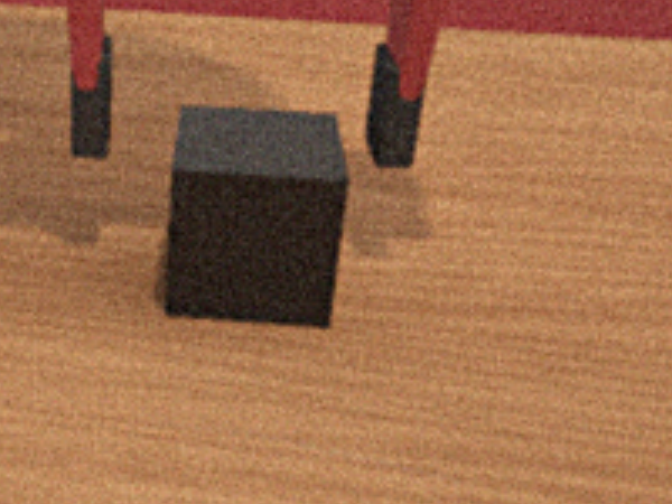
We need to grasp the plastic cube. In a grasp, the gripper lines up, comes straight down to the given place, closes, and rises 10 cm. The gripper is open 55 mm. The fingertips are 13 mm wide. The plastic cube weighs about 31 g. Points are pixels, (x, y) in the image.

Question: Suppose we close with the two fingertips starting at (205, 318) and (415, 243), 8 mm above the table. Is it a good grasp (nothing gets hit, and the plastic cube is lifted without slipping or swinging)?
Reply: No
